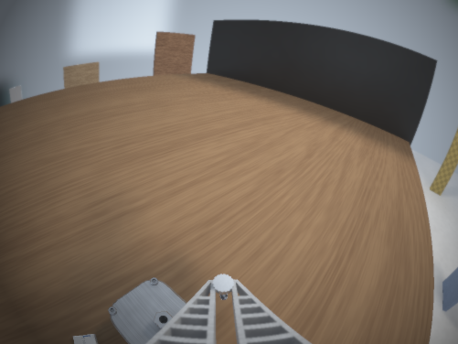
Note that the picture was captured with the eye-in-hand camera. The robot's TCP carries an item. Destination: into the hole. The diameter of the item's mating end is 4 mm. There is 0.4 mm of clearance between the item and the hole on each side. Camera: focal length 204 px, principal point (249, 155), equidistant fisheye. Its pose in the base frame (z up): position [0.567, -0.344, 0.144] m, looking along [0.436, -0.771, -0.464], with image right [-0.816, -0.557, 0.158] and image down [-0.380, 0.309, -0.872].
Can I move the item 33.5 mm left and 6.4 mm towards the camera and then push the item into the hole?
Not yet. Tilt the item's tail end 4 degrees right, pivoting on its leading end. Then make that move, and push it straight in.
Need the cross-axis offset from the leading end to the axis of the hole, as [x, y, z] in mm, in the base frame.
[15.4, 30.4, 0.0]
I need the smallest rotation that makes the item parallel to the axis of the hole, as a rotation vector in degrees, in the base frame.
[3, -3, 0]
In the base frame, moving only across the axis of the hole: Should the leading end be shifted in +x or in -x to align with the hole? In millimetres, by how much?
15.4 mm +x
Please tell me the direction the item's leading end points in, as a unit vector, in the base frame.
[-0.06, -0.05, -1.00]
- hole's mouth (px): (163, 319)
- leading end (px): (223, 297)
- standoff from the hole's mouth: 8.9 mm
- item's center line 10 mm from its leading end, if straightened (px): (225, 289)
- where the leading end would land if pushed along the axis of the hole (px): (222, 302)
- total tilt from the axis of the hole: 4 degrees
